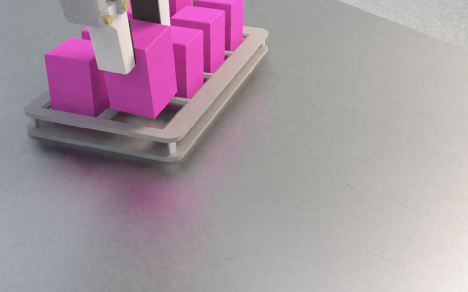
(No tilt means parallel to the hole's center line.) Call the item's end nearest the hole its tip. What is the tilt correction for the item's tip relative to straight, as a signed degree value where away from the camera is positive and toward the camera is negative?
-8°
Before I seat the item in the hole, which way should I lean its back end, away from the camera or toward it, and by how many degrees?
Away from the camera, by 8 degrees.
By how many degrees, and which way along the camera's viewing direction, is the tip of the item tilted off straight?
8° away from the camera
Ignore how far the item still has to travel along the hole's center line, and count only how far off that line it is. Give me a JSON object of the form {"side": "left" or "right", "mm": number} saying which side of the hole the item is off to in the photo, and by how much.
{"side": "left", "mm": 1.0}
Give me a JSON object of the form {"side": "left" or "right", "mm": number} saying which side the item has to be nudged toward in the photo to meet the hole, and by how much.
{"side": "right", "mm": 1.0}
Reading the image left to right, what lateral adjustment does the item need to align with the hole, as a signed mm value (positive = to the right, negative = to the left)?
+1.0 mm
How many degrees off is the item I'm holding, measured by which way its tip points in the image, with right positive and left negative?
4°
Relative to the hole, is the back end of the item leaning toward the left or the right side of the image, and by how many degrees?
Toward the left side, 4 degrees
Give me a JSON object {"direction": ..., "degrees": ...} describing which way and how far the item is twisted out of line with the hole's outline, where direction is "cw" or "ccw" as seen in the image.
{"direction": "cw", "degrees": 4}
